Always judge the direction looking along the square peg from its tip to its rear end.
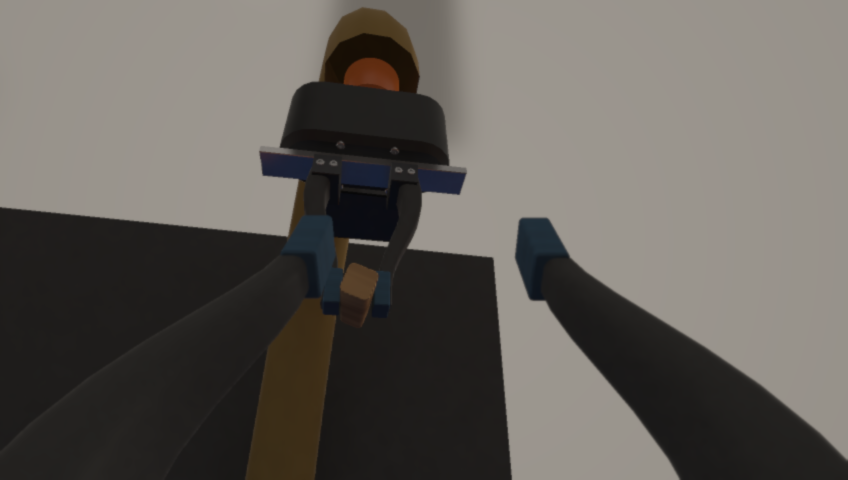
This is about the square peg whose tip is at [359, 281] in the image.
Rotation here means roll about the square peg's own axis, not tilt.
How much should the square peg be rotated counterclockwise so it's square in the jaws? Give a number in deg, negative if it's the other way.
19
